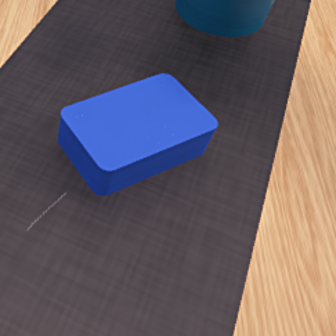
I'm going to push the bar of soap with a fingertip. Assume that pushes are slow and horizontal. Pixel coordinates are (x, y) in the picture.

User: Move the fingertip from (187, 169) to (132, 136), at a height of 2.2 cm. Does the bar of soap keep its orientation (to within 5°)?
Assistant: No
